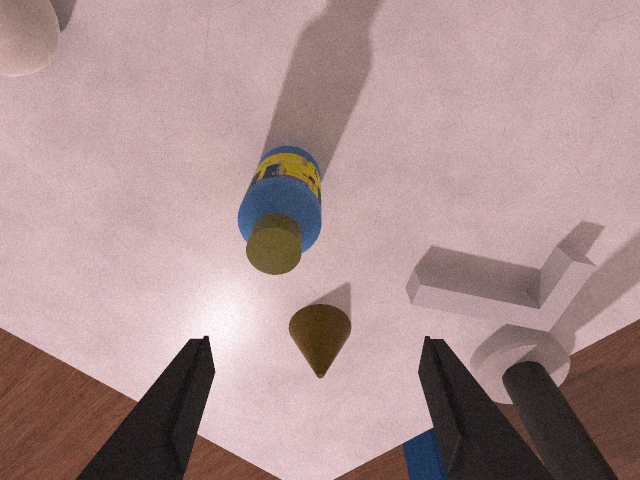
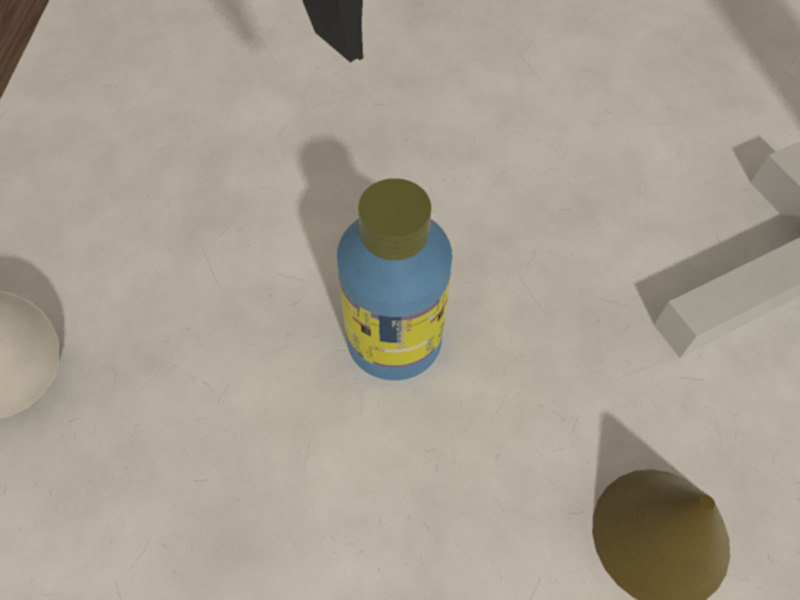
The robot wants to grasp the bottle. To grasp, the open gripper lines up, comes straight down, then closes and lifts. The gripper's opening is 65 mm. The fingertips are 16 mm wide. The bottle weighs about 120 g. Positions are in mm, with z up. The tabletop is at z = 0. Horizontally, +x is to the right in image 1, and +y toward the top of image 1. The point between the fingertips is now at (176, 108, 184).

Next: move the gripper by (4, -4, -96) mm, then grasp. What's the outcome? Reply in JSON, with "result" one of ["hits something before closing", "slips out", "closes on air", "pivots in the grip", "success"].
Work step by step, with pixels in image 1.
Open fingertips: (264, 224) and (384, 224)
Their height above the table: 89 mm
Way in: a finger hits the bottle at (256, 231).
Answer: {"result": "hits something before closing"}

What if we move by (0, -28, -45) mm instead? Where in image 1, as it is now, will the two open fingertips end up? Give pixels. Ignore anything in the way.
(246, 321) and (388, 322)

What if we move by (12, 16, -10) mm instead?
(250, 292) and (457, 292)

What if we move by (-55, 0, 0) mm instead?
(36, 354) and (245, 354)

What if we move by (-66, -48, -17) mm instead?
(79, 406) and (237, 406)

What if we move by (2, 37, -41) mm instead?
(232, 191) and (413, 192)

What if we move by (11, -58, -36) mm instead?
(273, 384) and (410, 384)

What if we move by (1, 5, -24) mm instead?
(230, 293) and (410, 293)
